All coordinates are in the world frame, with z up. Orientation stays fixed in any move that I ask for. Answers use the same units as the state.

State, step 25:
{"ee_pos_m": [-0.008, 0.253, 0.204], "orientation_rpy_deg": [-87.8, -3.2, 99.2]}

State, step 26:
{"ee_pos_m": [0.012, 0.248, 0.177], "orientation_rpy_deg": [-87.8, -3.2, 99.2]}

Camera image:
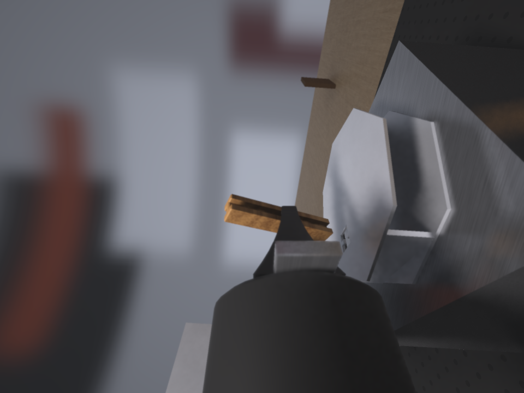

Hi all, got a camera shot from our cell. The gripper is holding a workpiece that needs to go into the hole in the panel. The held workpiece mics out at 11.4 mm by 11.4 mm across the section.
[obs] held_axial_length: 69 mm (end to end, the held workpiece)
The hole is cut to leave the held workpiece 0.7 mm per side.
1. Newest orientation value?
[-87.8, -3.2, 99.2]
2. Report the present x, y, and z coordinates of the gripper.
[0.012, 0.248, 0.177]
